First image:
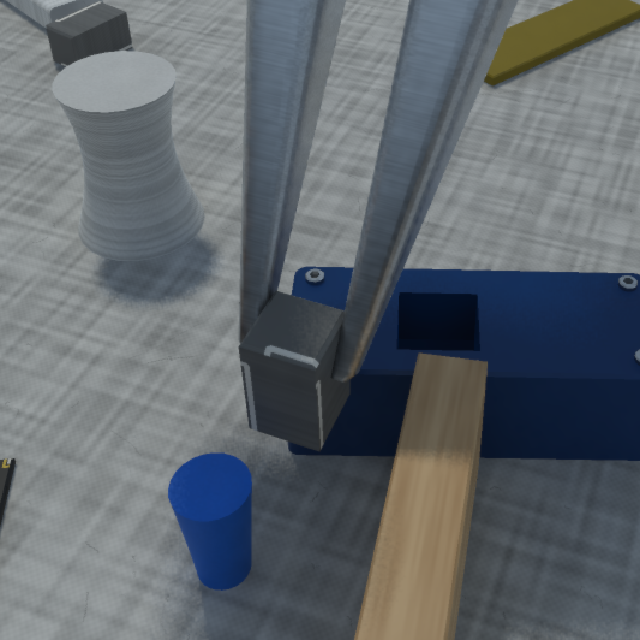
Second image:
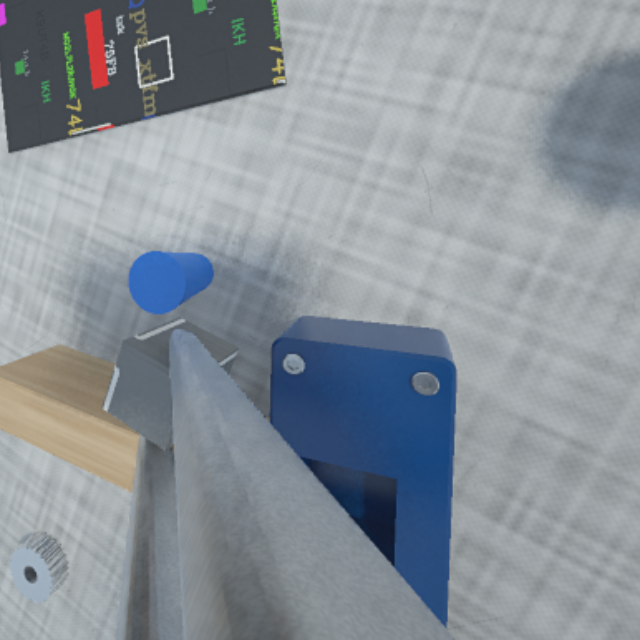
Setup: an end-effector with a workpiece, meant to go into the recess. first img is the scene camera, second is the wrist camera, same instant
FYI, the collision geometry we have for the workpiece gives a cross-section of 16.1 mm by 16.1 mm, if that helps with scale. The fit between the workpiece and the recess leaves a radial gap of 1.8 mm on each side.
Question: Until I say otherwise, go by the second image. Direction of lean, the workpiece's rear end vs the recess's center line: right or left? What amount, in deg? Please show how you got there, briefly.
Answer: Tip at x=199, y=360
20 mm back along its center line: x=159, y=384
If it were straight, that would be at x=165, y=384
The difference has a component of 5.4 px left
At about 4.39 px/mm, that's 5.4 / 4.39 = 1.2 mm
Its rear end leans asin(1.2 / 20) = 3° that way, so its tip points right
So: 3 degrees left
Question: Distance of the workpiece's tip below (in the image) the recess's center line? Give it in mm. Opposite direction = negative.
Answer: -30.0
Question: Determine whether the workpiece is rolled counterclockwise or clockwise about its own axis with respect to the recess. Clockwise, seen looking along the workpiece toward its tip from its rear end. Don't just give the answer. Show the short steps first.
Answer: Across its tip, its midline runs from x=174, y=347 to x=225, y=375
Matched to the recess, that would run from x=173, y=356 to x=227, y=365
So it's rolled about 19° clockwise
So: Clockwise
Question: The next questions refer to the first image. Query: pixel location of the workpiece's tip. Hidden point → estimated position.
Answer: x=300, y=413
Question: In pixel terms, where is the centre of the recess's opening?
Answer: x=438, y=320
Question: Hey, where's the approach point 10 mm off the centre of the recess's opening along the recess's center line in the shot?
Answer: x=439, y=290
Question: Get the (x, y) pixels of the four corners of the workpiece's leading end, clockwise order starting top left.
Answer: x=285, y=378, x=344, y=397, x=317, y=449, x=255, y=428
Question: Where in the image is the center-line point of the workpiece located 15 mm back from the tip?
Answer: x=297, y=367
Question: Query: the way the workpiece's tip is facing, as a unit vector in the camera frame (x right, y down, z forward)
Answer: [-0.04, 0.75, 0.66]
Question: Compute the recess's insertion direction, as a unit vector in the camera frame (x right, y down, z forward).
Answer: [-0.03, 0.79, 0.61]
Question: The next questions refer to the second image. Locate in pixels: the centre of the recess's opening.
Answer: x=345, y=510
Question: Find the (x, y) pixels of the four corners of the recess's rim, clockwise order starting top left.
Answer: x=300, y=456, x=397, y=478, x=394, y=569, x=297, y=539
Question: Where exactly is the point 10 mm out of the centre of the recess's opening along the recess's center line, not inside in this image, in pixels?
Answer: x=339, y=535
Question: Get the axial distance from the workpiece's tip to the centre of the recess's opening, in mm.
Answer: 4.2
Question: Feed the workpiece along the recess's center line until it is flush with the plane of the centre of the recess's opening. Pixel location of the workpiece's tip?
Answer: x=205, y=356
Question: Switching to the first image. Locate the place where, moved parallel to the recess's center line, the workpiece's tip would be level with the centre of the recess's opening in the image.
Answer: x=301, y=425
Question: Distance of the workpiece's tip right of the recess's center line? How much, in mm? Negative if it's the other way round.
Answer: -31.6
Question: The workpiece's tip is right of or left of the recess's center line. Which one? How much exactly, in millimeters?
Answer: 31.6 mm left
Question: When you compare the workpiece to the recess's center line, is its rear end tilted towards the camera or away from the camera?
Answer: Towards
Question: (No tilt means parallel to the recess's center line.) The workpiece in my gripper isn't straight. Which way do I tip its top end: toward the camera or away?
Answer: Away from the camera.
